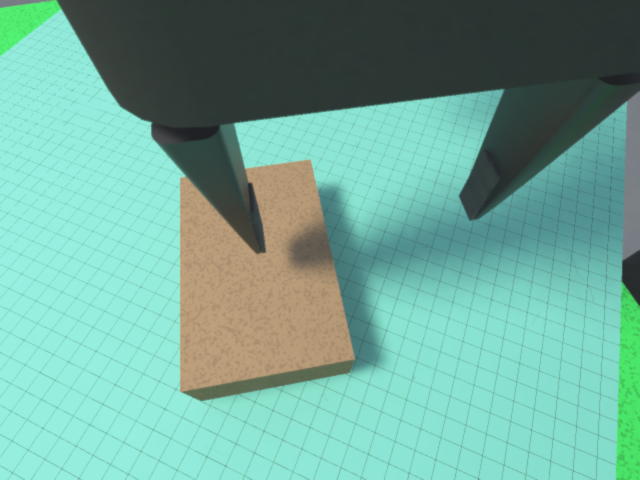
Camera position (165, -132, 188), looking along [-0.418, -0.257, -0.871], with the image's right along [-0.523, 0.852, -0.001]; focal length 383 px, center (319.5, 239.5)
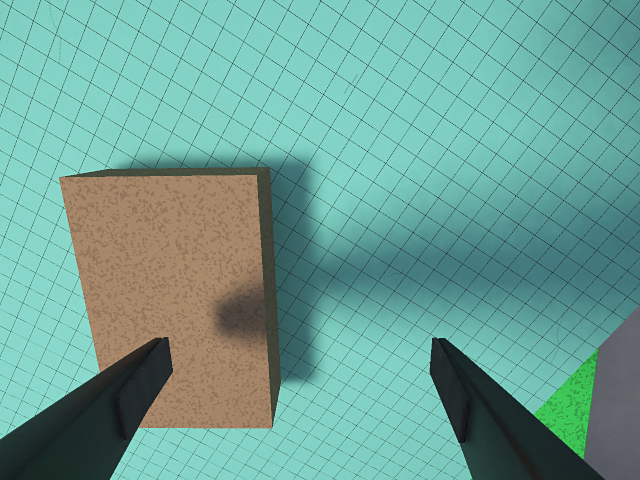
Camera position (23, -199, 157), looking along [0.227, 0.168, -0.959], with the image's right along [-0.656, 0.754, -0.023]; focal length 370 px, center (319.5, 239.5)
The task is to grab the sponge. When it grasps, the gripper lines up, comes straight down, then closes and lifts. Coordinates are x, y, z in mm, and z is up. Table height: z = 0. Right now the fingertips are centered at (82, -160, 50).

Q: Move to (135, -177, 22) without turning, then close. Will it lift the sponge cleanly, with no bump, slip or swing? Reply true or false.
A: true

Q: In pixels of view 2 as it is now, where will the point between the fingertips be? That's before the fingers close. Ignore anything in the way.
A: (193, 372)

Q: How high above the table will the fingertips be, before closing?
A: 22 mm

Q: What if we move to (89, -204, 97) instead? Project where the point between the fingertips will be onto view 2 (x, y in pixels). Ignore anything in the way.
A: (86, 383)

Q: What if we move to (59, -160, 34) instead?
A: (343, 283)
